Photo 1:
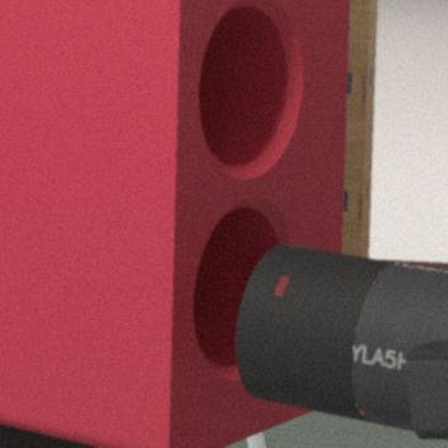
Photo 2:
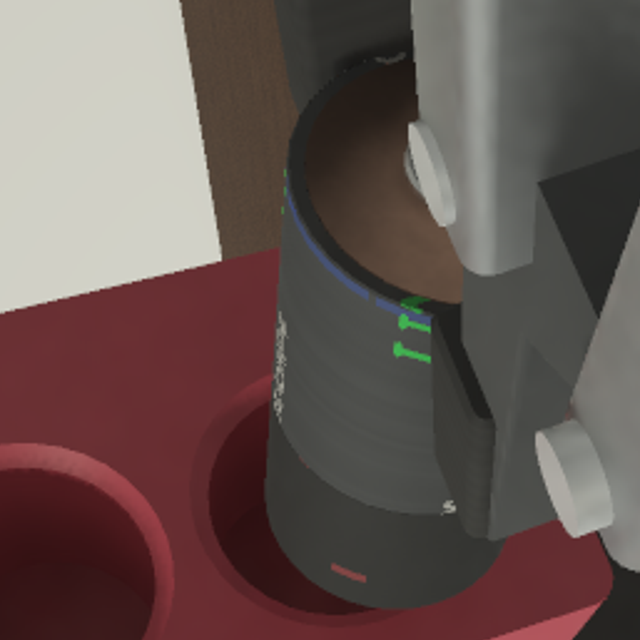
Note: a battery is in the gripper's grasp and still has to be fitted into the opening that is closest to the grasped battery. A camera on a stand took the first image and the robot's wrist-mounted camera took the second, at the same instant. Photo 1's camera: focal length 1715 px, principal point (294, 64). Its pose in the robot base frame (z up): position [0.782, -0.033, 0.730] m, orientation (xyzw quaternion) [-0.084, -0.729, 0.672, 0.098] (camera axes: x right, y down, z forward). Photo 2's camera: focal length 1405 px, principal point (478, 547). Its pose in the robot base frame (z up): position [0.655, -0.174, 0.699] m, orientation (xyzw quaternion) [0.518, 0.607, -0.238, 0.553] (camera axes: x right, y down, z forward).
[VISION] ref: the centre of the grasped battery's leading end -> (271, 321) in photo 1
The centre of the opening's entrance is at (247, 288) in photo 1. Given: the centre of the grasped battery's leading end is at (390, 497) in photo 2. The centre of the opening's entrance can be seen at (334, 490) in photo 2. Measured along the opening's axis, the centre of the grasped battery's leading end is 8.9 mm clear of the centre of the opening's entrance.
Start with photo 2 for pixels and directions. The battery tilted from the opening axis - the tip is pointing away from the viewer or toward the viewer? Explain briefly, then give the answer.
If it were straight, the battery would be seen about 23° from end-on
It's seen about 29° from end-on
Its tail end leans 29 - 23 = 6° away from the viewer, so its tip points toward the viewer
Final answer: Toward

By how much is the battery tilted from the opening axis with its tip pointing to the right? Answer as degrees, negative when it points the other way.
1

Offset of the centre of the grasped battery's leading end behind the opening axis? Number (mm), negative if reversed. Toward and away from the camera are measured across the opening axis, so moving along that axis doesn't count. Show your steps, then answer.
Photo 2: tip at (390, 497), opening at (334, 490)
Photo 1: tip at (271, 321), opening at (247, 288)
Let g be the gap along the axis, d the offset away from photo 2's camera, and s the offset to the right in photo 2
s ≈ 5.9 mm
In photo 2 it looks 0.4 mm out along the axis: 0.39 g + 0.92 d - 0.04 s = 0.4
In photo 1 it looks 4.9 mm out along the axis: 0.84 g + 0.52 d - 0.17 s = 4.9
Solving: g = 8.9 mm, d = -3.1 mm
Final answer: -3.1
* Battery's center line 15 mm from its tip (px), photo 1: (352, 336)
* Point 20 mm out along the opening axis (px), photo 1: (346, 304)
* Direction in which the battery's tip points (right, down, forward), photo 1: [-0.89, -0.10, 0.45]
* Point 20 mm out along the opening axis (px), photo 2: (350, 413)
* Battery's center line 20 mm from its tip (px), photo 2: (413, 394)
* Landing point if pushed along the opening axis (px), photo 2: (381, 527)
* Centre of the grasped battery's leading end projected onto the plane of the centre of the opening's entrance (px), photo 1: (227, 313)
